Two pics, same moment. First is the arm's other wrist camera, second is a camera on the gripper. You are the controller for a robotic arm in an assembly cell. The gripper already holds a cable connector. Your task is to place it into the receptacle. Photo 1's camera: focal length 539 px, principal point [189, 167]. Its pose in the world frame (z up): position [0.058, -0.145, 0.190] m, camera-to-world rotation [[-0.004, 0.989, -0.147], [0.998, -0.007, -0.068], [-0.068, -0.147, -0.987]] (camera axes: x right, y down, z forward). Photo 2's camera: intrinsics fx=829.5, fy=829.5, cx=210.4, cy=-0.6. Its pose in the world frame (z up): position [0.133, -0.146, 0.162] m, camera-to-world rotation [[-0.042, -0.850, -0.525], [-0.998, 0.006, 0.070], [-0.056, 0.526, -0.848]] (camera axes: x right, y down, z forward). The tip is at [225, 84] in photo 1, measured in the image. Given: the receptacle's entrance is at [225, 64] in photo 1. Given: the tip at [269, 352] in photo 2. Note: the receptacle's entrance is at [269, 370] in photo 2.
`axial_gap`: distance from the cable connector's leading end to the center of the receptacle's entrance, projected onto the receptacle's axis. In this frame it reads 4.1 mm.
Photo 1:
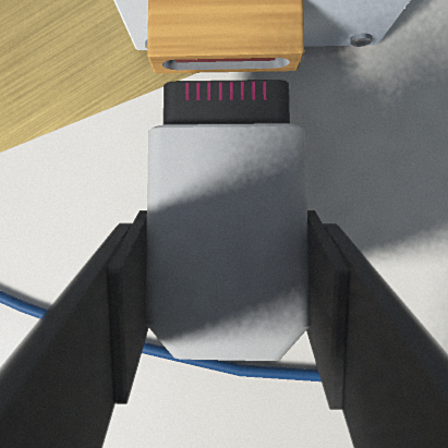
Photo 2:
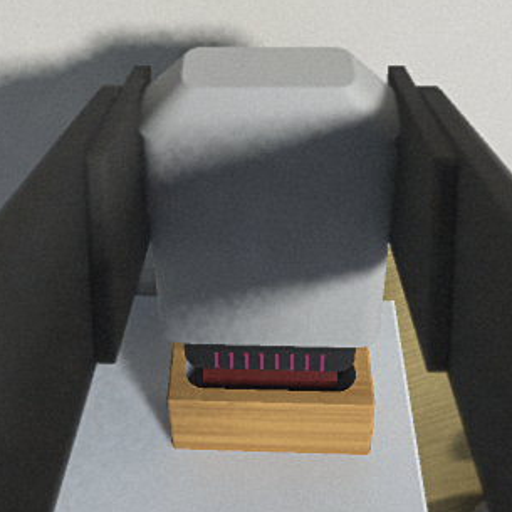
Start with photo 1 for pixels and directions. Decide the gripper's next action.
It's lined up and straight, so guide it straight in.
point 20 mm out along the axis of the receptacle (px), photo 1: [225, 164]
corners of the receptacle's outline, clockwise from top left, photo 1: [161, 59], [290, 57], [286, 68], [164, 70]
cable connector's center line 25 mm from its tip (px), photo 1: [226, 212]
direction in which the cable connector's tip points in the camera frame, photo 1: [0.01, -0.99, 0.15]
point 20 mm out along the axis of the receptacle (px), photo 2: [269, 278]
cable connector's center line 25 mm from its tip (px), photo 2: [268, 230]
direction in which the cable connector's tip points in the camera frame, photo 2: [0.04, 0.85, 0.53]
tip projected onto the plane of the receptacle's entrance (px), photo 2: [269, 370]
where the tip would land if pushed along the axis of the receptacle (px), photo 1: [225, 64]
